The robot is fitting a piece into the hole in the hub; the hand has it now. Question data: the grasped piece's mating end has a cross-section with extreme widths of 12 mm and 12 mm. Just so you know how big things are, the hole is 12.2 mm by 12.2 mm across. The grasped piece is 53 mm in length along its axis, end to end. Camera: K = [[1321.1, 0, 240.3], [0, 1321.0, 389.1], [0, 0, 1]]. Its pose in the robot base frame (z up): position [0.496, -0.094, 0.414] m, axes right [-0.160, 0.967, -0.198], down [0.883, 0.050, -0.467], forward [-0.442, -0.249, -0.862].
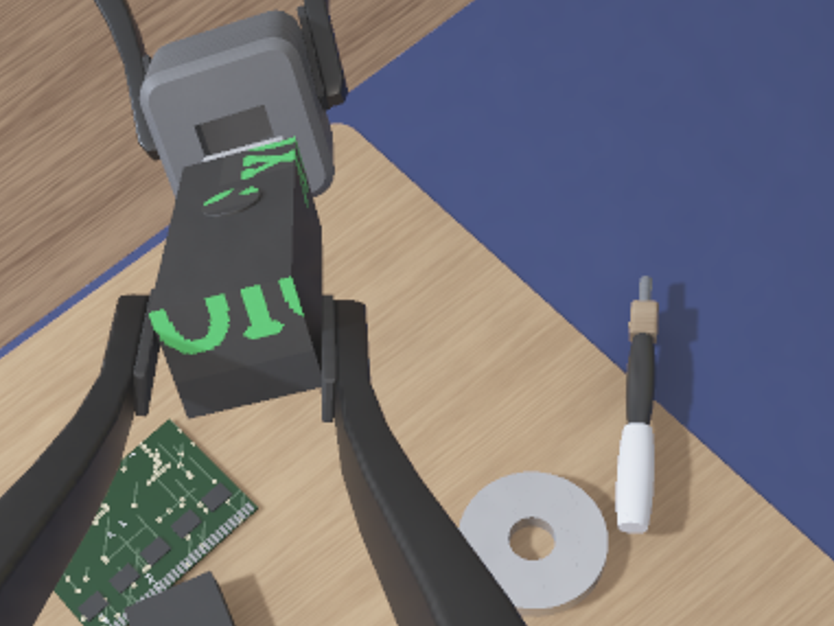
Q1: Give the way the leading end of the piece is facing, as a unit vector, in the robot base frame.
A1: [-0.83, -0.20, -0.53]
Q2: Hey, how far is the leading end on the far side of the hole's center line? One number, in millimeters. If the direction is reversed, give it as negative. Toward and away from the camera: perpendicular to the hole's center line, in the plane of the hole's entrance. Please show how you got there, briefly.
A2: Leading end at [254, 182], hole at [240, 149]
Gap along the axis ≈ 27.1 mm
Pushed straight in, it lands at [260, 124]
Its miss has a component of 27.1 px towards the camera
Scale that way ≈ 5.8 px/mm
Offset = 27.1 / 5.8 = 4.7 mm
So: -4.7
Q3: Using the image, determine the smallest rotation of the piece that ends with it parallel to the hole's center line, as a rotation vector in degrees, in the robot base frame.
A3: [0, 0, 0]
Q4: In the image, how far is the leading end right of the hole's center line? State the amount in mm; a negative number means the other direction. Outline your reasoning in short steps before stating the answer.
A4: Leading end at [254, 182], hole at [240, 149]
Gap along the axis ≈ 27.1 mm
Pushed straight in, it lands at [260, 124]
Its miss has a component of 17.4 px right
Scale that way ≈ 6.02 px/mm
Offset = 17.4 / 6.02 = 2.9 mm
So: 2.9
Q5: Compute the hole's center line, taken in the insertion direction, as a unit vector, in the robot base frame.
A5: [-0.83, -0.20, -0.53]
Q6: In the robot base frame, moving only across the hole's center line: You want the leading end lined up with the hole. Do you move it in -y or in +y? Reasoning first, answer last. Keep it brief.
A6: Move right ≈ -2.9 mm, along [-0.06, 0.96, -0.27]
Move away from the camera ≈ 4.7 mm, along [0.56, -0.19, -0.81]
y: -2.9 × 0.96 + 4.7 × -0.19 = -3.7 mm
So: -y
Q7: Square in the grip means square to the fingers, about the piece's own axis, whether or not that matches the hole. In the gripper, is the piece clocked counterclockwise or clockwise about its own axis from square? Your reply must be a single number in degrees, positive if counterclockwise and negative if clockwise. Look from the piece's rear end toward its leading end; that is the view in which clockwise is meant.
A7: 17
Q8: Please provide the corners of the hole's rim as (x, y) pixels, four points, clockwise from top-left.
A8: [193, 126], [263, 104], [286, 172], [217, 192]
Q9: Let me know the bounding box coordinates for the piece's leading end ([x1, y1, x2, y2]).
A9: [206, 136, 302, 227]
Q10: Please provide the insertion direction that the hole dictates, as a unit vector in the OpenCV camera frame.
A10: [0.05, -0.49, 0.87]
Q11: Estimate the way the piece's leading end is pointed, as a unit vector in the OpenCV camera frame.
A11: [0.05, -0.49, 0.87]
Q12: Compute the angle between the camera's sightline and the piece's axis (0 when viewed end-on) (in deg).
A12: 21°
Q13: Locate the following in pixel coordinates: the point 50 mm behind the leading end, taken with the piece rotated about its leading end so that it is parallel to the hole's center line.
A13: [239, 338]
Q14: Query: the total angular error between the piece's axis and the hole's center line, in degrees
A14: 0°
